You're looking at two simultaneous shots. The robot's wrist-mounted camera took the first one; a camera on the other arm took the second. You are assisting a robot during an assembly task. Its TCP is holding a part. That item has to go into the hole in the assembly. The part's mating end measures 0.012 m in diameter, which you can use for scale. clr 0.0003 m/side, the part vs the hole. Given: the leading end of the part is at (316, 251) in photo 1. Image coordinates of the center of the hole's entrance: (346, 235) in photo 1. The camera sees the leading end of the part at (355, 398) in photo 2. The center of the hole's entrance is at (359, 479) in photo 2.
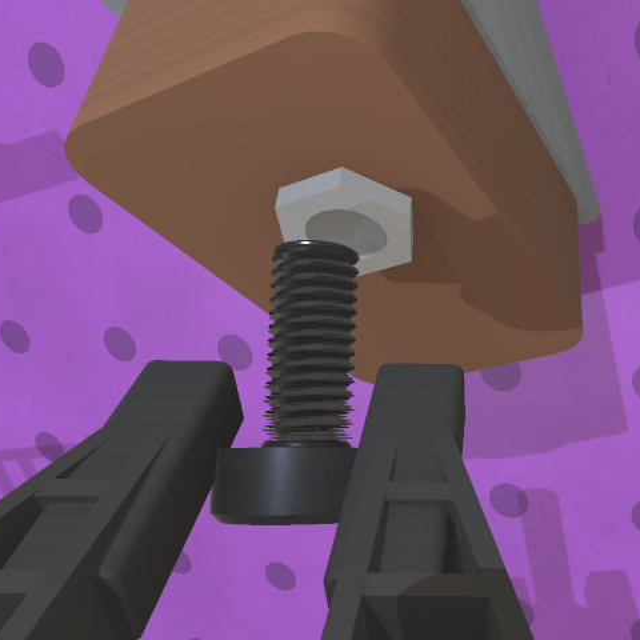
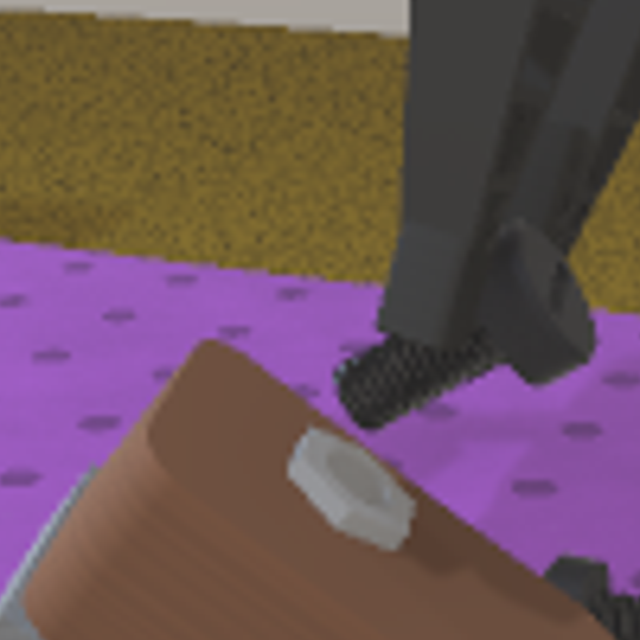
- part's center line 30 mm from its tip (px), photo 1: (305, 470)
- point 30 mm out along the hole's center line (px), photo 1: (318, 412)
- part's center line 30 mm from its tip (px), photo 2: (522, 308)
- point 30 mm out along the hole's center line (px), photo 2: (482, 334)
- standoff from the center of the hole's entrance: 9 mm
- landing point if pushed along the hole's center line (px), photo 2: (319, 442)
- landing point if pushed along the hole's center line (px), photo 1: (326, 201)
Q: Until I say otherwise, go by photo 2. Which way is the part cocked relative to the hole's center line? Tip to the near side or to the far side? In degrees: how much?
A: far side, 5°
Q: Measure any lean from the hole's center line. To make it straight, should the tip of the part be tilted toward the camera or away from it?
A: The tip should be tilted 5° toward the camera.
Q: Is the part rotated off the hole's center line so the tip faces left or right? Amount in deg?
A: left, 20°
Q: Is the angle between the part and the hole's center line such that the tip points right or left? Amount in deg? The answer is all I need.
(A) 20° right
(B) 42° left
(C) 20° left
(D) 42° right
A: C
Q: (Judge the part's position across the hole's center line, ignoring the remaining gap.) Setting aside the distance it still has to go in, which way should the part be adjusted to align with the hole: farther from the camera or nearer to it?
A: Nearer
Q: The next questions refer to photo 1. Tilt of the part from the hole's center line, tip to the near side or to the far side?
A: near side
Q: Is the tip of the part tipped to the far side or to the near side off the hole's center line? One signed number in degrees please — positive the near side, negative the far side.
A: 19
